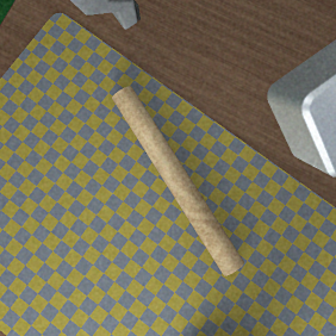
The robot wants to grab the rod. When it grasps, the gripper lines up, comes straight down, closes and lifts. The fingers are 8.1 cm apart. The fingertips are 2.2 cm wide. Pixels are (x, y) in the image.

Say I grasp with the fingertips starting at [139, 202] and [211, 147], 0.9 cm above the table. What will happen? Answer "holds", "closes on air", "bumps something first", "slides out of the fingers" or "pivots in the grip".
holds
